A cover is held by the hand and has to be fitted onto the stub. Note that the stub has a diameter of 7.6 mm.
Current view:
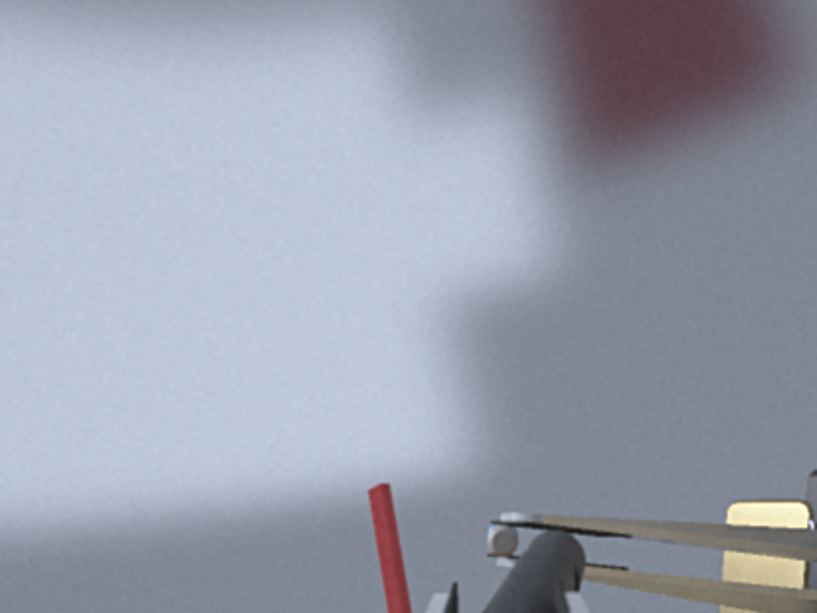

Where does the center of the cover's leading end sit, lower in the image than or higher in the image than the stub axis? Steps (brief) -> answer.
Leading end at (555, 559), stub at (502, 541)
Gap along the axis ≈ 9.2 mm
Pushed straight on, it lands at (553, 557)
Its miss has a component of 16.1 px toward the bottom of the picture
Scale that way ≈ 4.22 px/mm
Offset = 16.1 / 4.22 = 3.8 mm
Final answer: lower

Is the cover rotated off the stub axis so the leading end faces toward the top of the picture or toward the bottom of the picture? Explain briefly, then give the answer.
Leading end at (555, 559)
30 mm back along its center line: (542, 589)
If it were straight, that would be at (565, 568)
The difference has a component of 21.4 px toward the bottom of the picture
At about 5.23 px/mm, that's 21.4 / 5.23 = 4.1 mm
Its rear end leans asin(4.1 / 30) = 8° that way, so its leading end points toward the top of the picture
Final answer: up

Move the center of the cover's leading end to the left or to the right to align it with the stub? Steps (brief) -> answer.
Leading end at (555, 559), stub at (502, 541)
Gap along the axis ≈ 9.2 mm
Pushed straight on, it lands at (553, 557)
Its miss has a component of 50.4 px to the right
Scale that way ≈ 4.22 px/mm
Offset = 50.4 / 4.22 = 11.9 mm
Final answer: left

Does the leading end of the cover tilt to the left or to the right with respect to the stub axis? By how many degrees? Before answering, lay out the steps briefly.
Leading end at (555, 559)
30 mm back along its center line: (542, 589)
If it were straight, that would be at (565, 568)
The difference has a component of 22.4 px to the left
At about 5.23 px/mm, that's 22.4 / 5.23 = 4.3 mm
Its rear end leans asin(4.3 / 30) = 8° that way, so its leading end points to the right
Final answer: 8° right

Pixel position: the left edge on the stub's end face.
(491, 541)

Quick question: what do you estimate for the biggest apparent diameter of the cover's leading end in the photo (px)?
61

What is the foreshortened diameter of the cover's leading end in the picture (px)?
59

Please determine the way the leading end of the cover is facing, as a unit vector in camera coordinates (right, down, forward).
[0.15, -0.12, 0.98]

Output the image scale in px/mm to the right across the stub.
4.2

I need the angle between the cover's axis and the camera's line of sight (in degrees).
12
